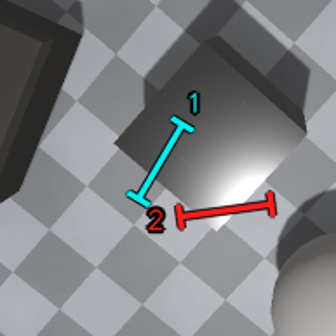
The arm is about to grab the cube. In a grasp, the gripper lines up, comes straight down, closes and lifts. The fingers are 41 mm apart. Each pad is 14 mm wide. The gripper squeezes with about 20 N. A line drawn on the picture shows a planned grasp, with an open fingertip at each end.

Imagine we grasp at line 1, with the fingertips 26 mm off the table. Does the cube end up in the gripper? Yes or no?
No
